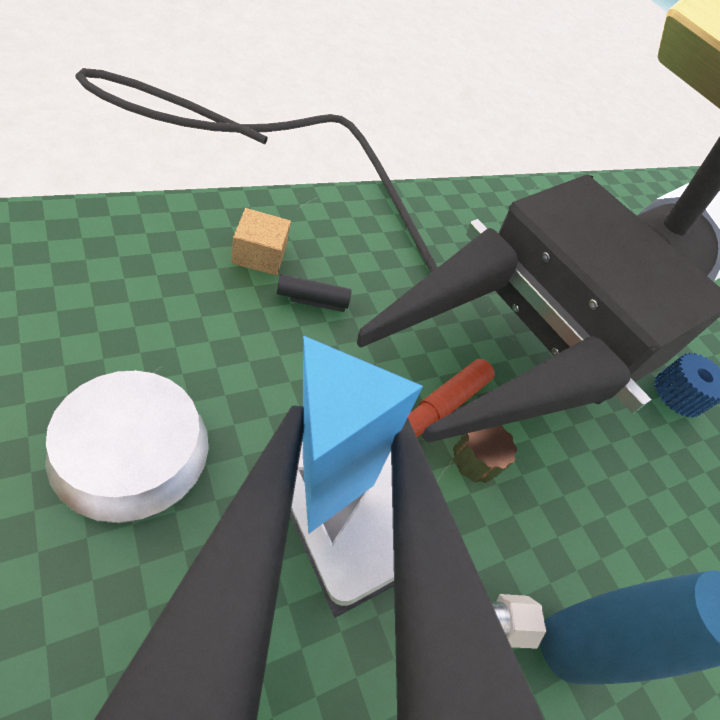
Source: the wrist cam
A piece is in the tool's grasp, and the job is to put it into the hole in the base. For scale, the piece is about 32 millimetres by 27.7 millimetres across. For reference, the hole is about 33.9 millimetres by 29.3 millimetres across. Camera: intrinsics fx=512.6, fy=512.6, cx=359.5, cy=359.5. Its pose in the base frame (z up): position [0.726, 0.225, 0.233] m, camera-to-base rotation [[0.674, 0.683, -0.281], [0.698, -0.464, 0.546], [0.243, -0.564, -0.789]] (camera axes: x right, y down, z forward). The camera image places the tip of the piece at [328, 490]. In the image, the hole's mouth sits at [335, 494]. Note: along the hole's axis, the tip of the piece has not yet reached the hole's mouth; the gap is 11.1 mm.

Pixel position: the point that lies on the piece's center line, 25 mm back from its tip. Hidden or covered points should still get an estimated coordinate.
[331, 473]
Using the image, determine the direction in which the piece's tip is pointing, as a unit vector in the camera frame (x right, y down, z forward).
[-0.10, 0.47, 0.88]
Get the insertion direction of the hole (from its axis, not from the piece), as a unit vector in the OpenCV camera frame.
[-0.04, 0.49, 0.87]
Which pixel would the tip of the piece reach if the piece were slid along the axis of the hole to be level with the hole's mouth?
[328, 497]
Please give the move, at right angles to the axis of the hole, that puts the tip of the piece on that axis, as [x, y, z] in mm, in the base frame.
[1.0, 3.0, 0.7]
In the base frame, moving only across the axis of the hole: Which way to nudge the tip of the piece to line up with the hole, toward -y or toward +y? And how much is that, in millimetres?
3.0 mm +y
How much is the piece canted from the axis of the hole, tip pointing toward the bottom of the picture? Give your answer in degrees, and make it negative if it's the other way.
-1
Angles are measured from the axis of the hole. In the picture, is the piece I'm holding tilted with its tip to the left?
Yes
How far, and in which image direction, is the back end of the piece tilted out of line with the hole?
4° to the right
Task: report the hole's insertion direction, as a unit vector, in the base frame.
[0.06, 0.22, -0.97]
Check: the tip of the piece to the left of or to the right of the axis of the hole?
left
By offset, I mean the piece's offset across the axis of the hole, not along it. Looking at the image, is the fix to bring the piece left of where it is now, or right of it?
The fix is to bring it right.
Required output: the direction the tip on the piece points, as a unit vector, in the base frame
[0.01, 0.19, -0.98]
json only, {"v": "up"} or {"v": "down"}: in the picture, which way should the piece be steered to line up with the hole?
{"v": "up"}
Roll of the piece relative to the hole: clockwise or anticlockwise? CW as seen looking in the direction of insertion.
clockwise
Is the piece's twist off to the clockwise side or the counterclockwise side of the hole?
clockwise
